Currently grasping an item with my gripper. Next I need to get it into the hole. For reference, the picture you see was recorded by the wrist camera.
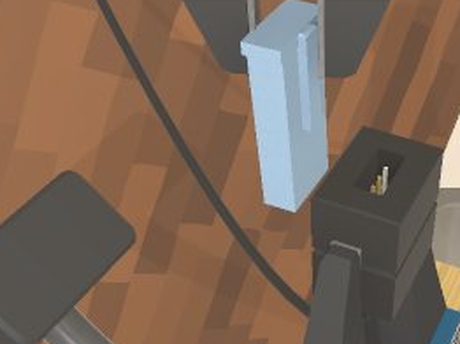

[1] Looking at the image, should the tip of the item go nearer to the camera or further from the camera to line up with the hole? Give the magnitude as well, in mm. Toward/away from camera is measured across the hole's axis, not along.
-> 14.2 mm further
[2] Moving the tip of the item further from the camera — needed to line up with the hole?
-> Yes
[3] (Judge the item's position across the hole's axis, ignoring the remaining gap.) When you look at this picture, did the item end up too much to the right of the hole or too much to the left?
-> left
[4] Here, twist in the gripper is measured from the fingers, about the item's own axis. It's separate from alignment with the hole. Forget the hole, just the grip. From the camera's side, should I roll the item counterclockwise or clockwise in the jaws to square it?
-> counterclockwise
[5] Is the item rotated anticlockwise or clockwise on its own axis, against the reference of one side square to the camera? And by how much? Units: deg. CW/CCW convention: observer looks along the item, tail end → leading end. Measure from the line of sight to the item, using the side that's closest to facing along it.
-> 30° clockwise
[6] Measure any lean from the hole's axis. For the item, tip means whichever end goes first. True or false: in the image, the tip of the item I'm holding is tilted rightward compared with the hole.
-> True
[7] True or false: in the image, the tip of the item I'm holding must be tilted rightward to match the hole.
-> False
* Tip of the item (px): (297,186)
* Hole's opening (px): (380,171)
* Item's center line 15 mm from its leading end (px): (291,110)
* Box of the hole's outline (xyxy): [352, 148, 406, 195]
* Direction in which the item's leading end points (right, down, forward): [-0.03, 0.71, 0.70]
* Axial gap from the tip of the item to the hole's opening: 8.2 mm
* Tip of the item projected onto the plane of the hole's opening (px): (298,223)
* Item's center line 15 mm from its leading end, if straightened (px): (294,111)
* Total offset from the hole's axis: 20.2 mm
